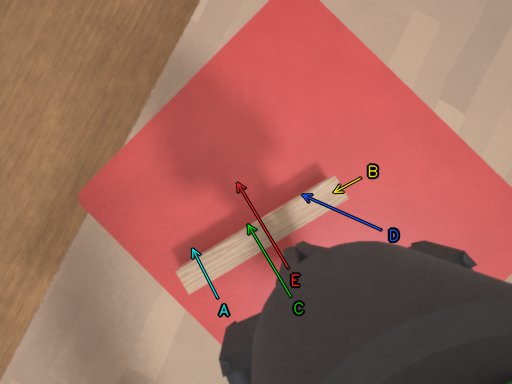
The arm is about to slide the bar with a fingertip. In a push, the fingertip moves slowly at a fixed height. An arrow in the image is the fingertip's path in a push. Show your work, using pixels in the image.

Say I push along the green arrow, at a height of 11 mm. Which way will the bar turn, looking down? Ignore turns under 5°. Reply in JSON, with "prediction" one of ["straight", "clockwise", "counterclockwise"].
Center of mass: [262, 233]
Path: [290, 296] to [248, 225]
Looking along the push, its line passes 7 mm left of the center of mass.
Pushing on the left turns it clockwise.
Answer: {"prediction": "clockwise"}
